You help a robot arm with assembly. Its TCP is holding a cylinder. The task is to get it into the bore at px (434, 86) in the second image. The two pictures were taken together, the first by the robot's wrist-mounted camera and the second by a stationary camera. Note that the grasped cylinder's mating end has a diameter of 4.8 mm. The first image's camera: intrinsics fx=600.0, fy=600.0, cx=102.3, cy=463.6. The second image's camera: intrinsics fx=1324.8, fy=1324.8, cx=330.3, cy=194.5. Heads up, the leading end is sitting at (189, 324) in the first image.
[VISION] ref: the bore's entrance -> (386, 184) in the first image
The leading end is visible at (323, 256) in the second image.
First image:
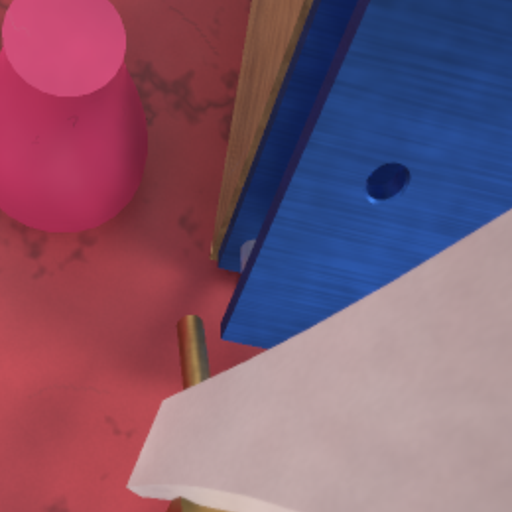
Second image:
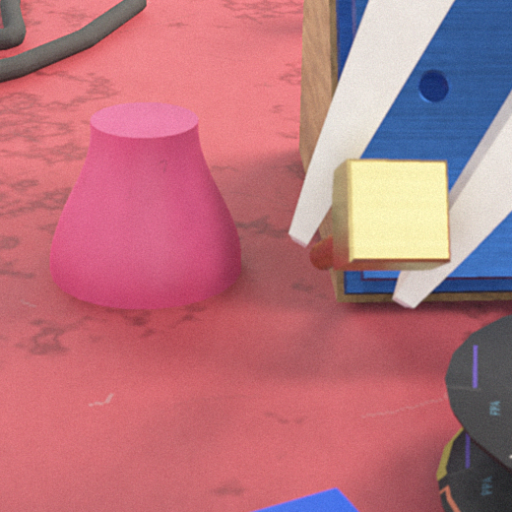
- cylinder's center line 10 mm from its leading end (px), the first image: (194, 363)
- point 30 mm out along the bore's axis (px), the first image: (438, 314)
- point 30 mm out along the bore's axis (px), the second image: (471, 36)
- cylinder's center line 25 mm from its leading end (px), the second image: (356, 236)
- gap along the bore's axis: 1.9 mm
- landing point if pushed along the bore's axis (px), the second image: (322, 257)
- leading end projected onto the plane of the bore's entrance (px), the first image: (189, 317)
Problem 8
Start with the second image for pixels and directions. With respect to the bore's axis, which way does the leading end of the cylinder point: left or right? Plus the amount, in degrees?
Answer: left, 5.2 deg
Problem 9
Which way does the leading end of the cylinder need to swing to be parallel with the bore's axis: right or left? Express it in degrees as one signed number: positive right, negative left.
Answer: 5.2
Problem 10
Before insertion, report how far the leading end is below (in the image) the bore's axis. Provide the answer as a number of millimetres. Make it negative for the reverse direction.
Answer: 30.7
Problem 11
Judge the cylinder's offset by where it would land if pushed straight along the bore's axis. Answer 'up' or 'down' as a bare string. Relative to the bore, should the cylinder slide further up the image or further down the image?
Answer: up
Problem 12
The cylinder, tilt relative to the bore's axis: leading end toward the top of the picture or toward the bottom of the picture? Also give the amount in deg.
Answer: up, 0.7 deg
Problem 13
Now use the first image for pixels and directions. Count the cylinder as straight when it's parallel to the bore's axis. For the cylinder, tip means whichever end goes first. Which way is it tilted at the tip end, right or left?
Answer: left
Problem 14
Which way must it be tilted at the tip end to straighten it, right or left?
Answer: right
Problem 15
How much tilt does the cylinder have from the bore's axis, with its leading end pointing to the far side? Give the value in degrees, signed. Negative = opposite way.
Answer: -3.3
